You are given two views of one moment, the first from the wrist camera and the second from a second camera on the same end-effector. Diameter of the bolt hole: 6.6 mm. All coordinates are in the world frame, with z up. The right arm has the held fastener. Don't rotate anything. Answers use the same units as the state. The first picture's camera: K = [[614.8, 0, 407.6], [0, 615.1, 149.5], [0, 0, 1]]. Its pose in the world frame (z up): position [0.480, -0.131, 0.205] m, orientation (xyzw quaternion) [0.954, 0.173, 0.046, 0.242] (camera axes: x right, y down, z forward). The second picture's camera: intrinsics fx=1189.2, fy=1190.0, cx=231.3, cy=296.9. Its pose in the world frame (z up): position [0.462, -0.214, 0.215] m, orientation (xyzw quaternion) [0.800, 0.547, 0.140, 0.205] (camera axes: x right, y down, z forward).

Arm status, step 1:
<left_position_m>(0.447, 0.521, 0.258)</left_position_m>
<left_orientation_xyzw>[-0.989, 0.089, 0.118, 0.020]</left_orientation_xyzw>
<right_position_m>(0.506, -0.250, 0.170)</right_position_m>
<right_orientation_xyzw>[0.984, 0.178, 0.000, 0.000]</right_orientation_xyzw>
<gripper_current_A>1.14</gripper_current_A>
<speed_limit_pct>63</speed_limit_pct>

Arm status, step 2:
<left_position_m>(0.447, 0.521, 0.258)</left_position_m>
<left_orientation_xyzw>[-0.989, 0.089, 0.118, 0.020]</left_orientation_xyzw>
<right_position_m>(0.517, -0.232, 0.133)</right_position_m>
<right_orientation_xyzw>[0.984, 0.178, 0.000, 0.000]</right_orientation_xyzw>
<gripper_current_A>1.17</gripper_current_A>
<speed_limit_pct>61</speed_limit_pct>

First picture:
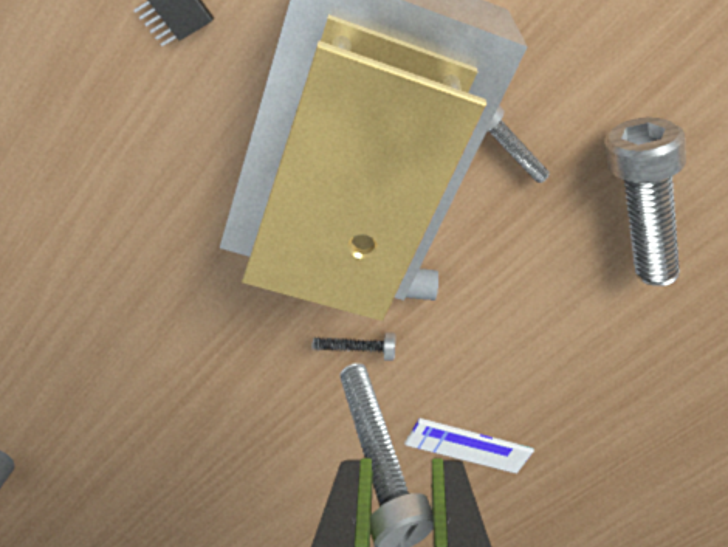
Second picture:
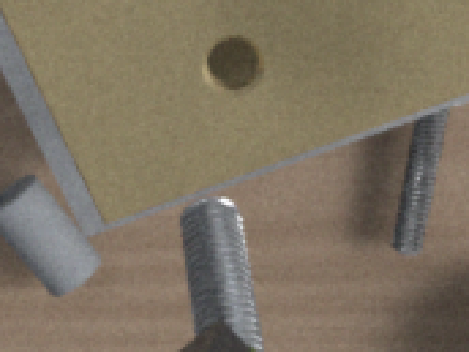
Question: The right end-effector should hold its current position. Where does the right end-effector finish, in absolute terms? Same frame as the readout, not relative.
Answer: (0.517, -0.232, 0.133)
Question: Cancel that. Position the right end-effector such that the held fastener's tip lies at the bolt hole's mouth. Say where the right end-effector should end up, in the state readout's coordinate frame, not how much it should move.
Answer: (0.516, -0.229, 0.093)
